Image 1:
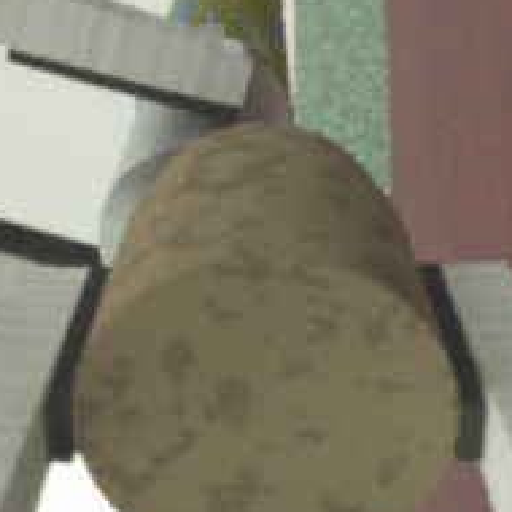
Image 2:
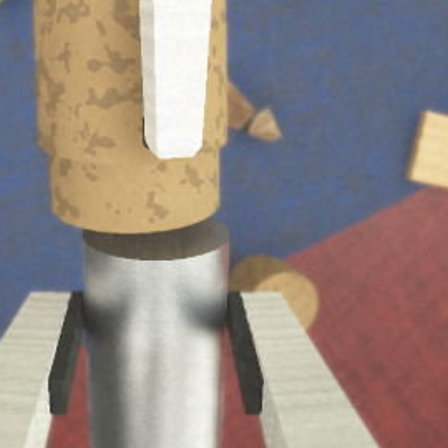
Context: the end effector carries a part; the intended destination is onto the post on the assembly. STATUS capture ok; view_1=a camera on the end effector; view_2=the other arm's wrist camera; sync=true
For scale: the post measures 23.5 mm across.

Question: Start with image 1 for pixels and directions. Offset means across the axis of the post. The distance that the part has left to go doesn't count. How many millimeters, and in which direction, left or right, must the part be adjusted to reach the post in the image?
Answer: 7.6 mm, left
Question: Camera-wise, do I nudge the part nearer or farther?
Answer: farther
